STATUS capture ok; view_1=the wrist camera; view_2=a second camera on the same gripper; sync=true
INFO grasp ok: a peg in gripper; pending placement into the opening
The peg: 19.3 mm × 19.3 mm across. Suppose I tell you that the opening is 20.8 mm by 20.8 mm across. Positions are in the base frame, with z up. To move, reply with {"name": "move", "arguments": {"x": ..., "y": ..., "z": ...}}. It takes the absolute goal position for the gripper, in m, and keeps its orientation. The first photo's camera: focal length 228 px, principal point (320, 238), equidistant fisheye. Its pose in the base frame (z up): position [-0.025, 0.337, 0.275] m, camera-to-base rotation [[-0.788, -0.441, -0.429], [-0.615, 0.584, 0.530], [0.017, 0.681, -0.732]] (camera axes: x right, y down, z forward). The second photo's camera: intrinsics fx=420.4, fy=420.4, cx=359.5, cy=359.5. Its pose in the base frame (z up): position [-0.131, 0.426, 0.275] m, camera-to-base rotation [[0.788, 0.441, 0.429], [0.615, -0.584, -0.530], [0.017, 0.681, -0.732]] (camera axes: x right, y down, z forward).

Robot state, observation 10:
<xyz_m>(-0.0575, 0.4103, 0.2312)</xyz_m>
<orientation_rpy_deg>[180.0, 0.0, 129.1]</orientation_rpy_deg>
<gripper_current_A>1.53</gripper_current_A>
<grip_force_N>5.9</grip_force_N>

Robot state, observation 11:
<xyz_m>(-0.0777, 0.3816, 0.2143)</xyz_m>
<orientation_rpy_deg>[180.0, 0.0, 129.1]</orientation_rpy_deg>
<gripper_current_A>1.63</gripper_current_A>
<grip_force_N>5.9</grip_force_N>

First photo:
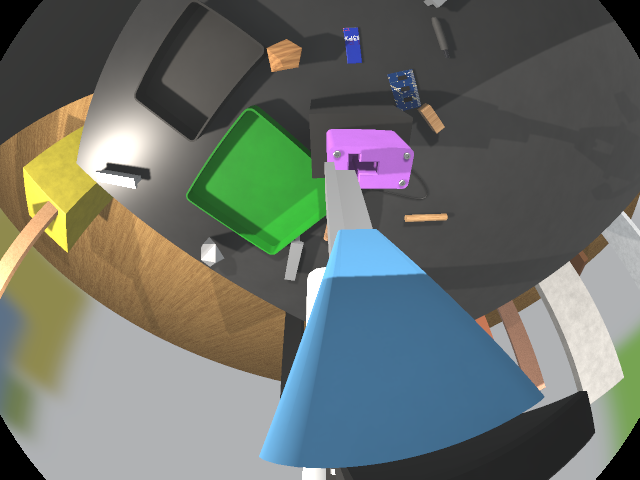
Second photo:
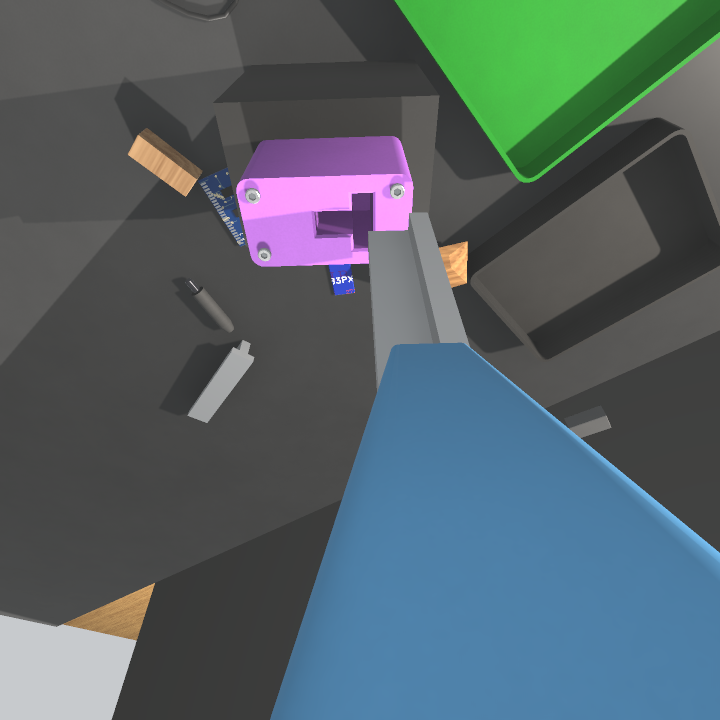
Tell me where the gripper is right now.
(-0.0777, 0.3816, 0.2143)

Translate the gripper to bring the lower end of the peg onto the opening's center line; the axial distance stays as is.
{"name": "move", "arguments": {"x": -0.0921, "y": 0.3710, "z": 0.2143}}

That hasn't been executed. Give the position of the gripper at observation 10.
(-0.0575, 0.4103, 0.2312)

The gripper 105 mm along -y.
{"name": "move", "arguments": {"x": -0.0777, "y": 0.2766, "z": 0.2143}}
